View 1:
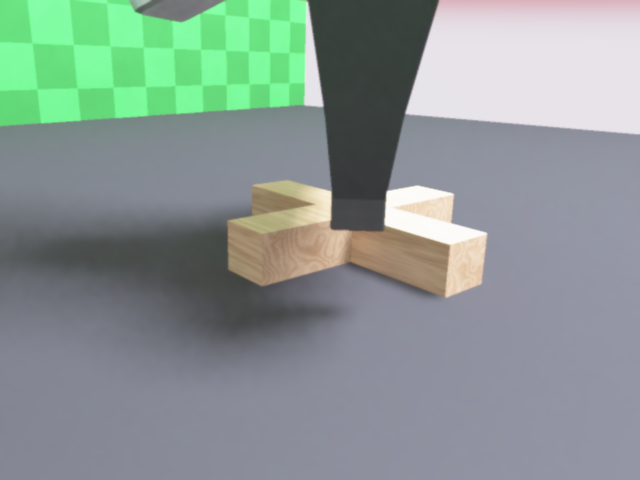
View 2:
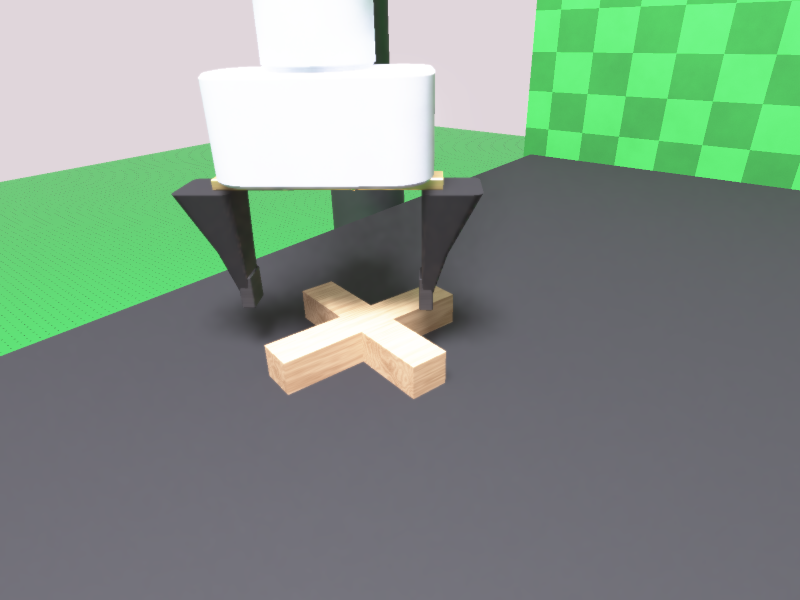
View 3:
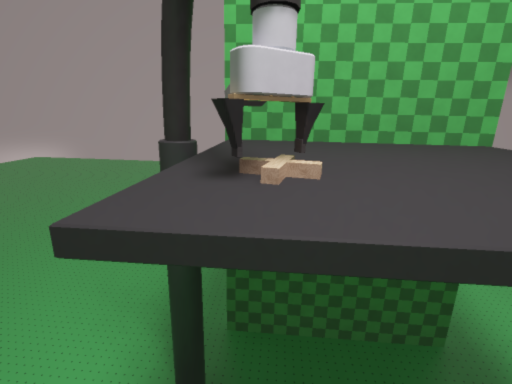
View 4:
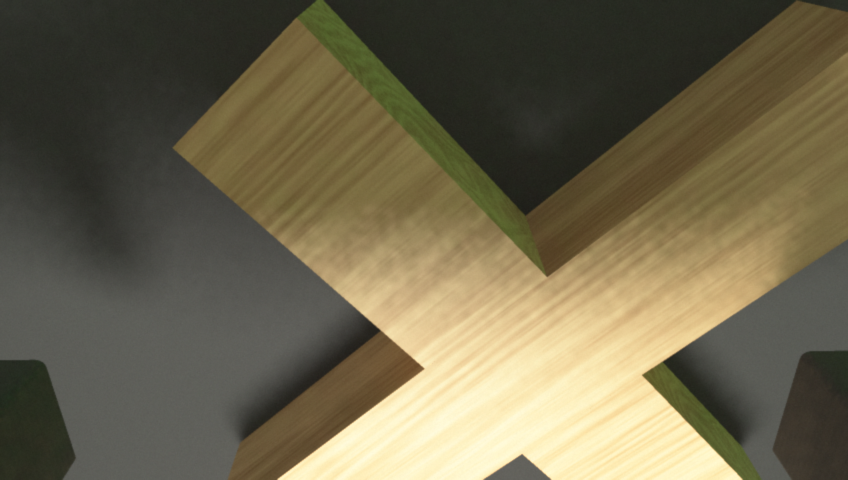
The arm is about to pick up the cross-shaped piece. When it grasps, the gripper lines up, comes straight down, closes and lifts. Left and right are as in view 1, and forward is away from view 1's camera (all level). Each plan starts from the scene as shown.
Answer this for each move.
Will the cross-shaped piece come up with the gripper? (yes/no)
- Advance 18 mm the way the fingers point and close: yes
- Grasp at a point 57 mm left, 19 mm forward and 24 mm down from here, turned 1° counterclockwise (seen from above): no
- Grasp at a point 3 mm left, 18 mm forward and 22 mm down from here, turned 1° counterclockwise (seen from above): yes
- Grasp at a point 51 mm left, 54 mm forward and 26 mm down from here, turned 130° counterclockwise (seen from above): yes
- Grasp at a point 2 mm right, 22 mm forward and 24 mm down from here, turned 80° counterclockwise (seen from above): yes
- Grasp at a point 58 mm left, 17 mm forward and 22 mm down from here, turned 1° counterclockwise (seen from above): no
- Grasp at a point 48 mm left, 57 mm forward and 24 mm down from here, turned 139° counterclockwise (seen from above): yes
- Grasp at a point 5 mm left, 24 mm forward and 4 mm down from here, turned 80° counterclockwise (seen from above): no
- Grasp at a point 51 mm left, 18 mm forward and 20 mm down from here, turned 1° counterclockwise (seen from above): no
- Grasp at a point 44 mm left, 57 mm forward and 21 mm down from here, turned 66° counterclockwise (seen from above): no
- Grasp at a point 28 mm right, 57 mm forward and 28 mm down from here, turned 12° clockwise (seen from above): no
